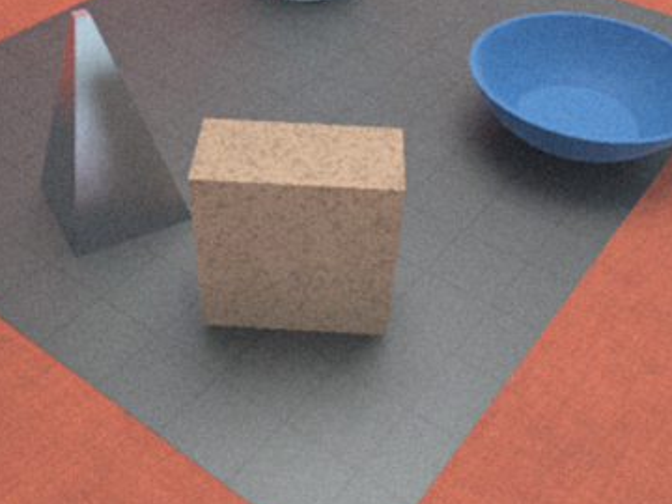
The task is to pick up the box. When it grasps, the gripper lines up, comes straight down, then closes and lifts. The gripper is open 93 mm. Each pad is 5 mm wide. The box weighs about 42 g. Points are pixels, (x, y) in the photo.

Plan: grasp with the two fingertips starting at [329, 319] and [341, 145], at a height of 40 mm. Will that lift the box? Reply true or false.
true
